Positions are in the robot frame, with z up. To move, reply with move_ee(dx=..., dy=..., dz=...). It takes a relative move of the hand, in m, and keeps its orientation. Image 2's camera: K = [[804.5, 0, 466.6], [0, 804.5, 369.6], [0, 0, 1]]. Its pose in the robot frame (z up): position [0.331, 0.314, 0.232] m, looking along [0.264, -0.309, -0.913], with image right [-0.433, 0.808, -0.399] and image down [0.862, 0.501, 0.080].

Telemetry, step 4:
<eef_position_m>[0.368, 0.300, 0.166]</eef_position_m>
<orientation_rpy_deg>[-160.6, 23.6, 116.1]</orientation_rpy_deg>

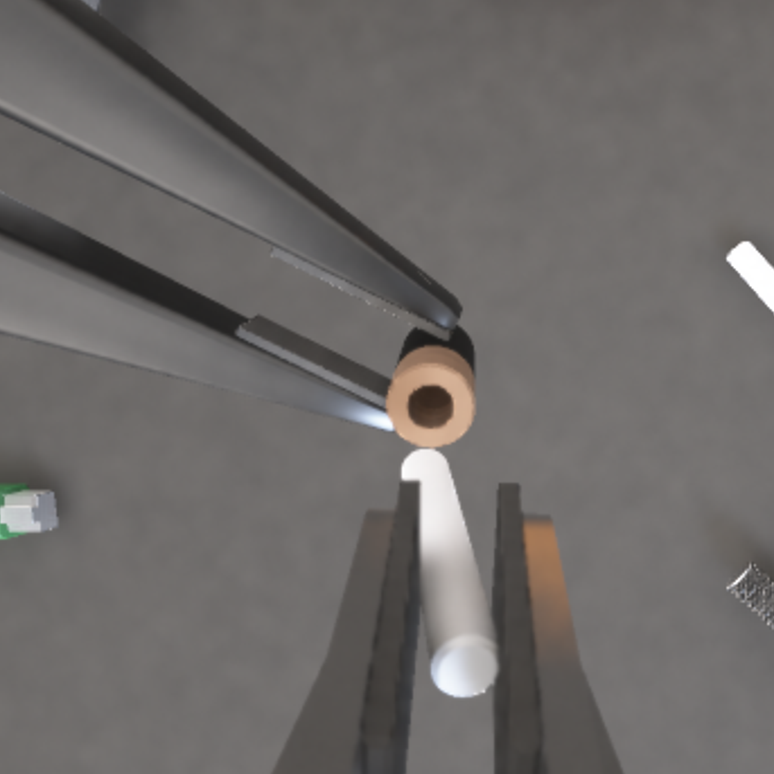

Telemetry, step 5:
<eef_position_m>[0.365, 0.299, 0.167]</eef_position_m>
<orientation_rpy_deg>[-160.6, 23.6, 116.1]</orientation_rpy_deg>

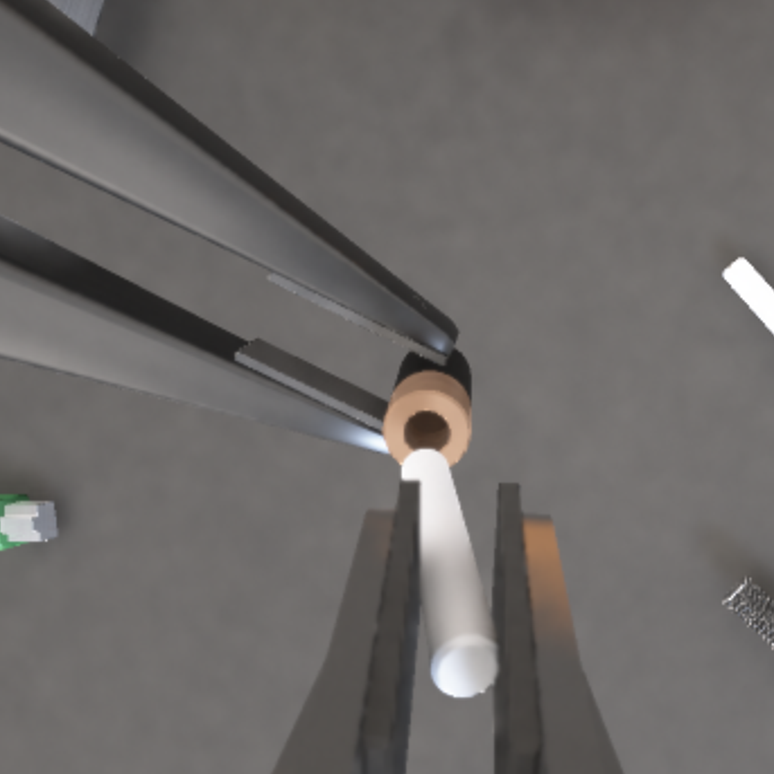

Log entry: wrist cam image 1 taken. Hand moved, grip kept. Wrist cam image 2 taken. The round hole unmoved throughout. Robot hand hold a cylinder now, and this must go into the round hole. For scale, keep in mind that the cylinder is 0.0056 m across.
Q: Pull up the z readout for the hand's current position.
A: 0.167
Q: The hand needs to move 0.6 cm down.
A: move_ee(dx=0.000, dy=0.000, dz=-0.006)
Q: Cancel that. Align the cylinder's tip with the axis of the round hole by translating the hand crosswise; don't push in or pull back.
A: move_ee(dx=-0.001, dy=-0.001, dz=0.000)
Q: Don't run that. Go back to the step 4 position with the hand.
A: move_ee(dx=0.003, dy=0.001, dz=-0.001)
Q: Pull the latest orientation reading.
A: [-160.6, 23.6, 116.1]
